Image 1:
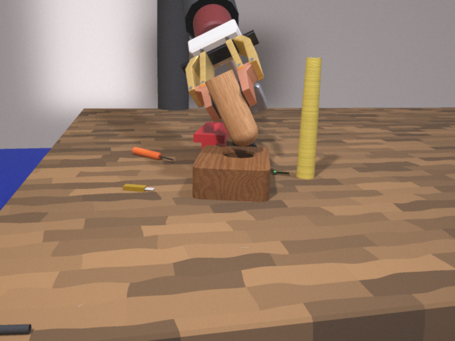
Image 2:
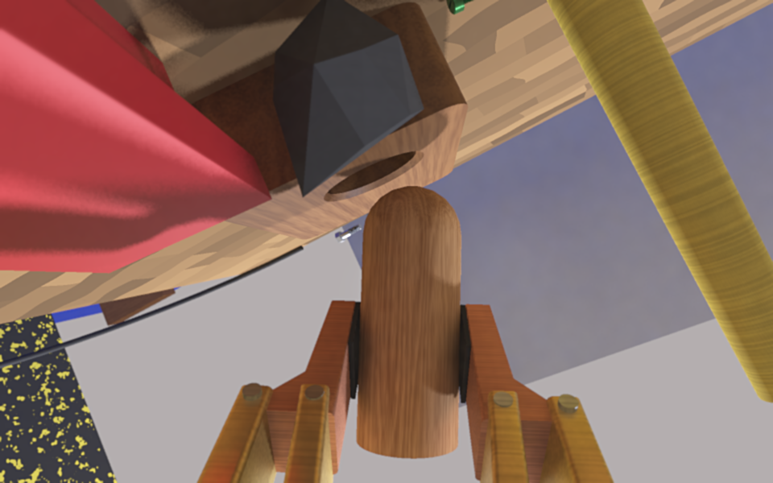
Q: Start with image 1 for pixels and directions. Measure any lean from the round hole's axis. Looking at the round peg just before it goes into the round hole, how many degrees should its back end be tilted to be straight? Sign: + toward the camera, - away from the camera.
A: +2.5°
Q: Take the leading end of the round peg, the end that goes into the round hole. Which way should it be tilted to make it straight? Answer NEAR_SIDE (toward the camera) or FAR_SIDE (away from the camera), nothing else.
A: FAR_SIDE
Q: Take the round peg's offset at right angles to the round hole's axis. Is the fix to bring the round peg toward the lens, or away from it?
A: Toward the lens, 5.0 mm.
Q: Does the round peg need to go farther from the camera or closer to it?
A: Closer to the camera, by 5.0 mm.
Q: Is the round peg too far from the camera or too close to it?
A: Too far from the camera, by 5.0 mm.
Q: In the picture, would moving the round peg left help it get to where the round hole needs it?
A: Yes
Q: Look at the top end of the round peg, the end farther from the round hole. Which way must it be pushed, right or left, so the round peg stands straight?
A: Right
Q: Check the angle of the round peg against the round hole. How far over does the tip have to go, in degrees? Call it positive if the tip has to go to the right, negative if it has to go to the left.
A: -25.9°
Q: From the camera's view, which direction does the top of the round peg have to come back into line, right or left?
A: Right
